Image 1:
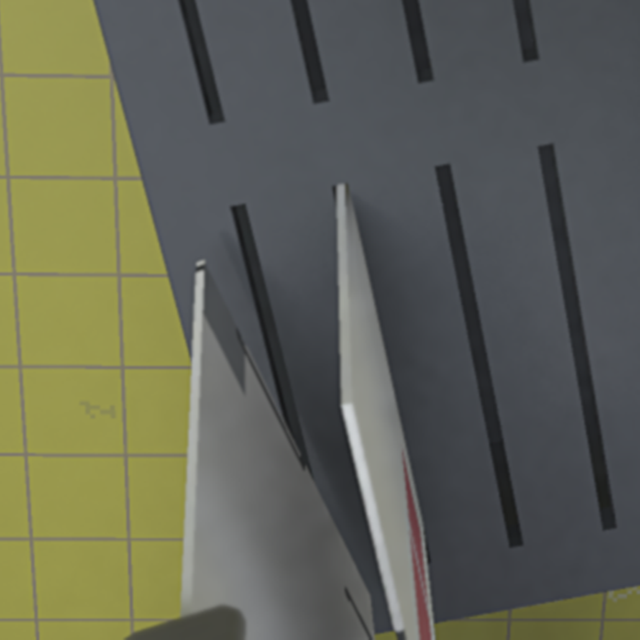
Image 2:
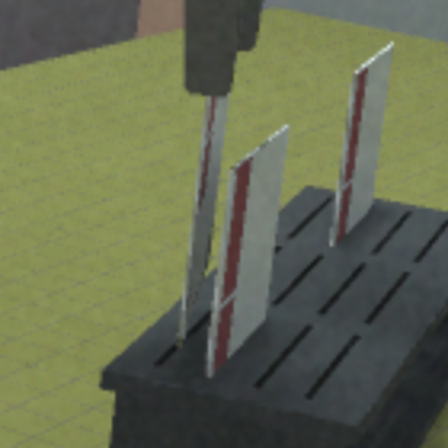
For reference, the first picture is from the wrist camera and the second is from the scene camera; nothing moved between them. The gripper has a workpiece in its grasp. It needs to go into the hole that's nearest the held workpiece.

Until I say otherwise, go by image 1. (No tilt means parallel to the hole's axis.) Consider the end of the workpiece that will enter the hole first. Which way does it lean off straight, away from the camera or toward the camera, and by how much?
Toward the camera, 6°
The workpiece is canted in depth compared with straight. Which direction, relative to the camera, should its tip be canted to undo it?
Away from the camera
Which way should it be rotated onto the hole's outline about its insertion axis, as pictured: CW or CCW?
CW
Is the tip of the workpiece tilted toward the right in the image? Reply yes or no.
no
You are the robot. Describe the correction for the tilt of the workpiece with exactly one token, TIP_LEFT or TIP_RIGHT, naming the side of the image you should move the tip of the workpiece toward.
TIP_RIGHT
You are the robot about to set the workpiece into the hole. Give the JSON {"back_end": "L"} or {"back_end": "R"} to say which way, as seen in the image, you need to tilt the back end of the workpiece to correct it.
{"back_end": "L"}
